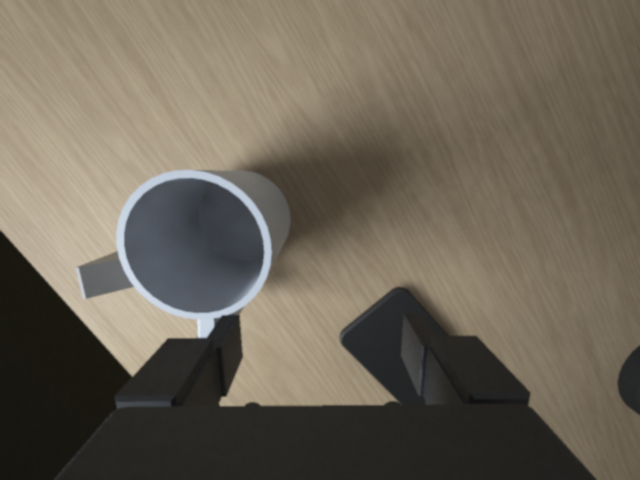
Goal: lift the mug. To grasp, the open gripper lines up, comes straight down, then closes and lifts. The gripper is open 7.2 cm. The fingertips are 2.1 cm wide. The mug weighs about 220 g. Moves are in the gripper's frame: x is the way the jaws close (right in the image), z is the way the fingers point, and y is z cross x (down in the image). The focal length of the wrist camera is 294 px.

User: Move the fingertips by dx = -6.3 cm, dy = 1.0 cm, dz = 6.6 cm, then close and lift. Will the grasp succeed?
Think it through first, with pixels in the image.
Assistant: Open fingertips: (174, 296) and (280, 295)
Their height above the table: 5.0 cm
Way in: clear.
The fingers overlap it by 4.5 cm from their tips.
Width at the pads: 2.8 cm
Once gripped, the pads press on it head-on.
Weight: about 220 g
Center of mass: (227, 237), 3.2 cm horizontally from the middle of where it's gripped
The pads can hold that.
Answer: Yes

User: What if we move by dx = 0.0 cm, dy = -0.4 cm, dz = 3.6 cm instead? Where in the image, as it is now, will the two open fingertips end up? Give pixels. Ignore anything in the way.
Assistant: (257, 294) and (385, 293)

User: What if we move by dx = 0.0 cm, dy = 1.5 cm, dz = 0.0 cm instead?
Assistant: (244, 365) and (400, 364)

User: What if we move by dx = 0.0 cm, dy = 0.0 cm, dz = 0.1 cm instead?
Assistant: (242, 335) and (401, 333)

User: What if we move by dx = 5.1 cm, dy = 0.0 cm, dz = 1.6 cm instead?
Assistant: (352, 317) and (495, 316)

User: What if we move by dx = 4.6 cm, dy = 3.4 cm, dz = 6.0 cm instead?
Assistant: (336, 331) and (443, 330)

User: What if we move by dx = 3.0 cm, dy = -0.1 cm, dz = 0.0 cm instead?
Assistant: (307, 333) and (468, 332)

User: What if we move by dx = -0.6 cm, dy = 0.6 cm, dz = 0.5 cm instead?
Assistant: (232, 340) and (385, 339)

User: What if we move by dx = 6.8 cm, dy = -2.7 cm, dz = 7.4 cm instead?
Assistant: (368, 239) and (475, 238)
